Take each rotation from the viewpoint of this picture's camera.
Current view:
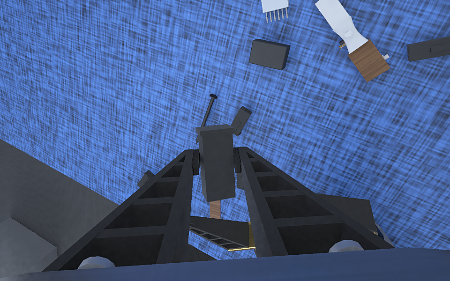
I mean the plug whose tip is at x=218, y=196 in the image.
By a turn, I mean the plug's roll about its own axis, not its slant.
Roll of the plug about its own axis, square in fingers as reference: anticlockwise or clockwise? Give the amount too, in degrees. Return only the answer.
anticlockwise, 14°
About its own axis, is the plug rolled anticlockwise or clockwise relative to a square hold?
anticlockwise
